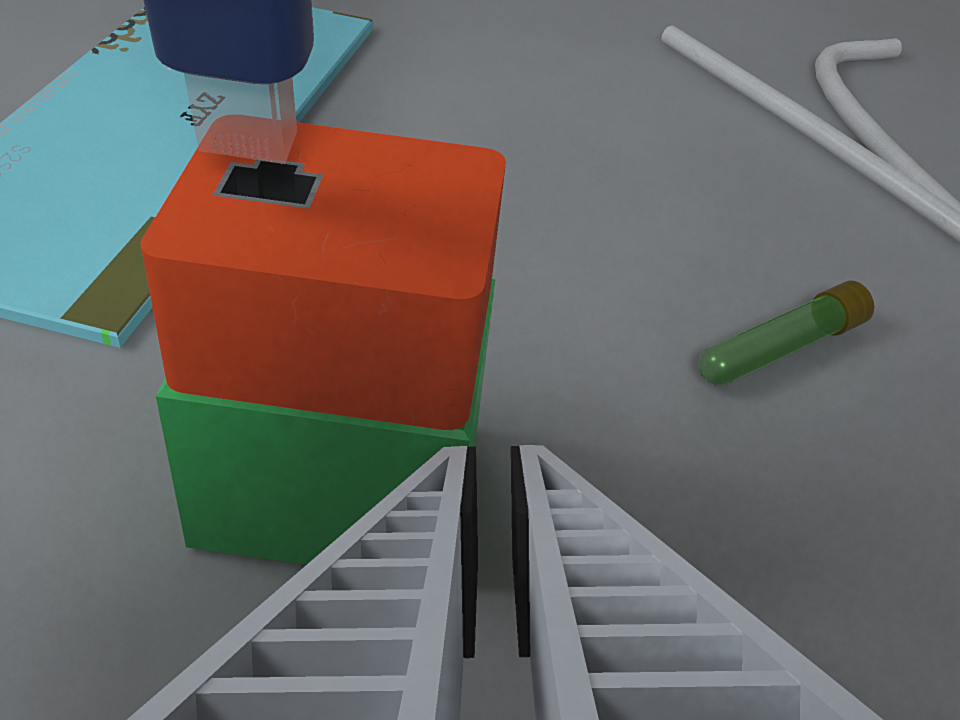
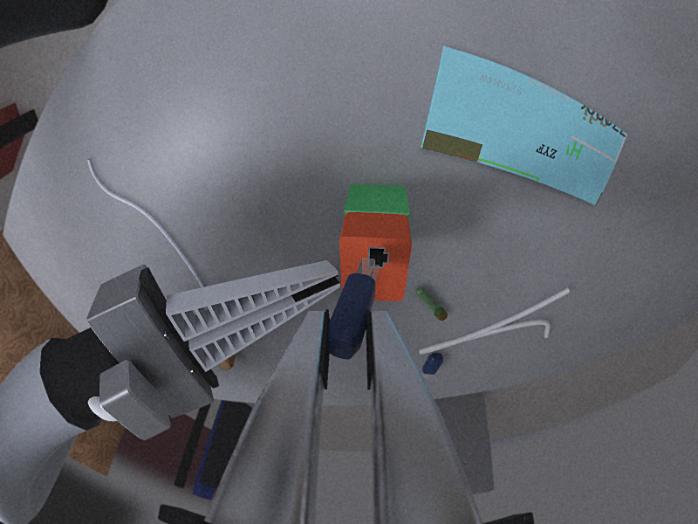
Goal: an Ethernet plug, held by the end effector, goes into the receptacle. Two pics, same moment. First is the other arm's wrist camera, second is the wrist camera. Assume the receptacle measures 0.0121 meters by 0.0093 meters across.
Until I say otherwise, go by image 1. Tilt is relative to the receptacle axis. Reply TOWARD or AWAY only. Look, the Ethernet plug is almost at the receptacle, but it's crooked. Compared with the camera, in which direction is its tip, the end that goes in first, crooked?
AWAY

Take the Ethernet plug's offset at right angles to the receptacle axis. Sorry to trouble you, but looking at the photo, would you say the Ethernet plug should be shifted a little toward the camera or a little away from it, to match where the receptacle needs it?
away

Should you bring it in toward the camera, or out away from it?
Out away from it

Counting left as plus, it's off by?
2 mm

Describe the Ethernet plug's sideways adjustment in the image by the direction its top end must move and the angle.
Right, 2°

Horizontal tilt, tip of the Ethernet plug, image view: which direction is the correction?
Left
